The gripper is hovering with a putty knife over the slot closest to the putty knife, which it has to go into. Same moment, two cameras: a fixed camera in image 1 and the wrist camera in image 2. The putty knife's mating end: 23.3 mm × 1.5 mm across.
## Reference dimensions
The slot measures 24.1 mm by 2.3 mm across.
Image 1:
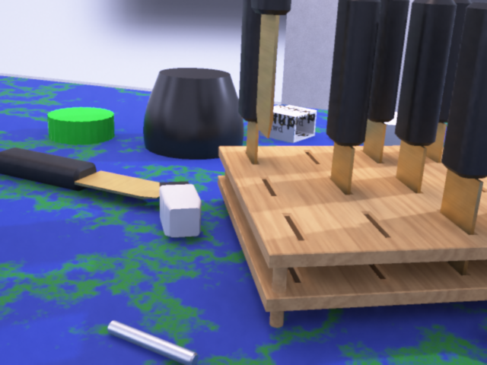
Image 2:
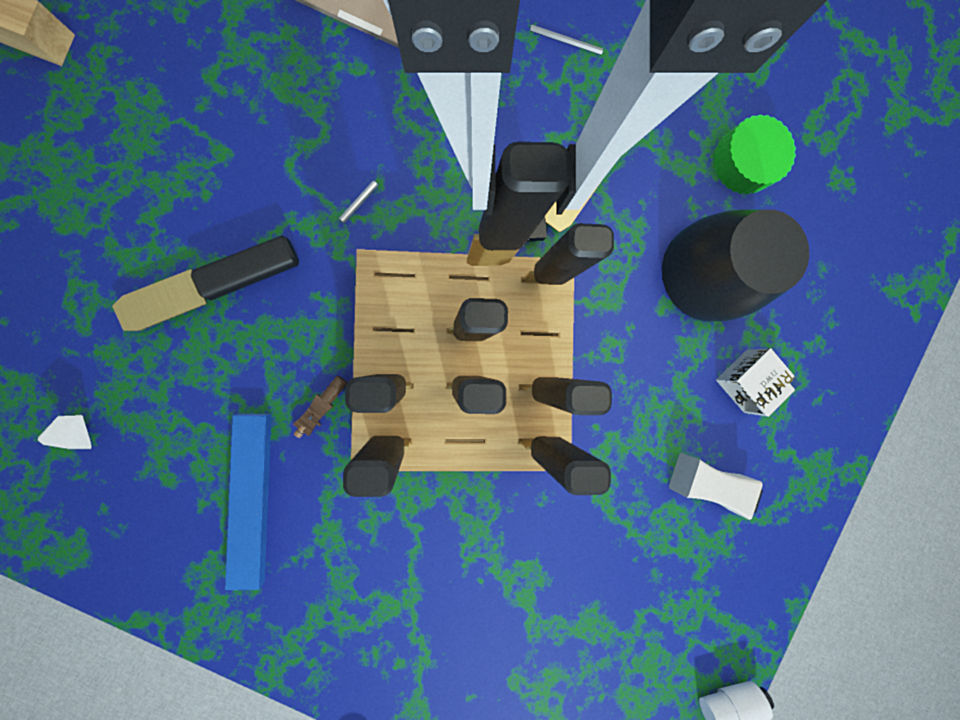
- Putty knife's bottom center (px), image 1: (263, 133)
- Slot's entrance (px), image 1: (269, 186)
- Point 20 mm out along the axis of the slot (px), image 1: (272, 142)
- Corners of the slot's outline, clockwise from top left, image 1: (261, 177), (266, 177), (277, 195), (272, 195)
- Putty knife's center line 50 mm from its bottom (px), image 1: (269, 17)
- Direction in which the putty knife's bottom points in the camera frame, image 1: [-0.04, 0.94, 0.33]
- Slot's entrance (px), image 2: (469, 277)
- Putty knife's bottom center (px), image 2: (486, 265)
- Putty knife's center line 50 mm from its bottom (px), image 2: (500, 236)
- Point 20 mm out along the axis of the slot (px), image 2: (472, 270)
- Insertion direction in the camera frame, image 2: [-0.09, 0.02, 1.00]
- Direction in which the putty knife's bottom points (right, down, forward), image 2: [-0.09, 0.02, 1.00]
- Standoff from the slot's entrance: 22.3 mm
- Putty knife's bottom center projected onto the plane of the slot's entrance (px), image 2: (481, 274)
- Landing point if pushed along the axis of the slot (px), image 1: (260, 180)
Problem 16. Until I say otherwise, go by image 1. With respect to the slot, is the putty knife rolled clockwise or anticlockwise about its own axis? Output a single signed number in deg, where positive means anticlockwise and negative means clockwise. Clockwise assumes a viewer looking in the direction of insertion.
3
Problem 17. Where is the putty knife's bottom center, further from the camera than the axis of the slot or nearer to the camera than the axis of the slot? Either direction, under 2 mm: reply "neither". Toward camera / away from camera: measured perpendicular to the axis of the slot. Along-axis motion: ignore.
Further
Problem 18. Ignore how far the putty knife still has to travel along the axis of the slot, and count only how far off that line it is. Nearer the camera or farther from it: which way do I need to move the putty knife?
Nearer the camera.
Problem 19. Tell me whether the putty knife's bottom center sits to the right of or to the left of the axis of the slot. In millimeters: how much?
Left, 4.1 mm
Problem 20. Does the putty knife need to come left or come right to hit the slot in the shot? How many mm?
Right, 4.1 mm
